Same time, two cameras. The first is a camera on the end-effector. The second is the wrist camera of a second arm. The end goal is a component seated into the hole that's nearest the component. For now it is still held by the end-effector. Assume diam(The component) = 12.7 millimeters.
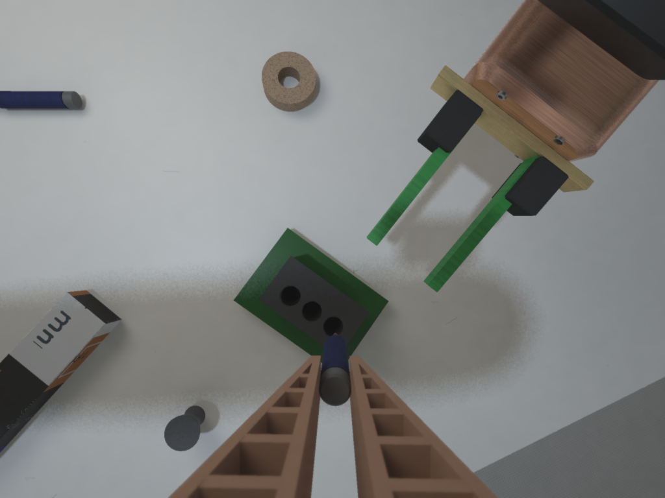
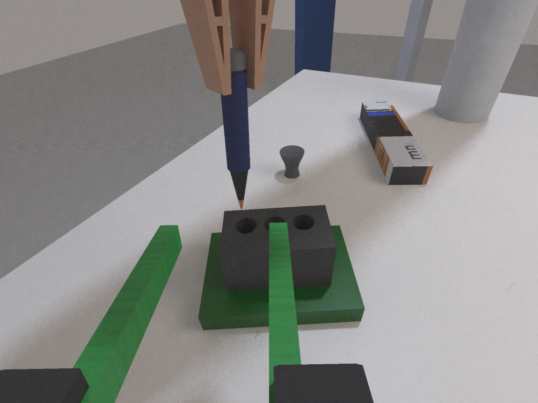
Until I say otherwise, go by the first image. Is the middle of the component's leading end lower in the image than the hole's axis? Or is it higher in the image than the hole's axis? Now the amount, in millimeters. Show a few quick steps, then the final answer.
Leading end at [335, 333], hole at [333, 326]
Gap along the axis ≈ 12.6 mm
Pushed straight in, it lands at [333, 330]
Its miss has a component of 3.3 px down in the image
Scale that way ≈ 1.47 px/mm
Offset = 3.3 / 1.47 = 2.2 mm
Final answer: lower, 2.2 mm
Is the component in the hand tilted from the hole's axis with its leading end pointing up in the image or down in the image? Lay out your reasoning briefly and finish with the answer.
Leading end at [335, 333]
50 mm back along its center line: [335, 359]
If it were straight, that would be at [346, 353]
The difference has a component of 5.6 px down in the image
At about 2.04 px/mm, that's 5.6 / 2.04 = 2.7 mm
Its rear end leans asin(2.7 / 50) = 3° that way, so its leading end points up in the image
Final answer: up
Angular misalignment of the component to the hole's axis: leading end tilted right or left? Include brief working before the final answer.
Leading end at [335, 333]
50 mm back along its center line: [335, 359]
If it were straight, that would be at [346, 353]
The difference has a component of 10.7 px left
At about 2.0 px/mm, that's 10.7 / 2.0 = 5.4 mm
Its rear end leans asin(5.4 / 50) = 6° that way, so its leading end points right
Final answer: right
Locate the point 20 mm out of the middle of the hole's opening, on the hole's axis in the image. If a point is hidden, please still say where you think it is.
[336, 332]
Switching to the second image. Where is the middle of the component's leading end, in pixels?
[241, 208]
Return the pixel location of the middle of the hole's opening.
[245, 224]
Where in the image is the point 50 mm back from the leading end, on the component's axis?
[236, 129]
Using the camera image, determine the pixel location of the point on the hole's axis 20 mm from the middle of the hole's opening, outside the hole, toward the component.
[242, 200]
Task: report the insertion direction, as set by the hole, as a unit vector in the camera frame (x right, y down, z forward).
[0.05, 0.76, 0.65]
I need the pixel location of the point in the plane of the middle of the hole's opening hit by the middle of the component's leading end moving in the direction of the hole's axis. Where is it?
[243, 222]
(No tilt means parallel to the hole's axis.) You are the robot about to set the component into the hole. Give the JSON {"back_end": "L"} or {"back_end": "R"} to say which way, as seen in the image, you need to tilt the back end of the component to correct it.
{"back_end": "L"}
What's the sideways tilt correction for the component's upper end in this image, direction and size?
Left, 4°
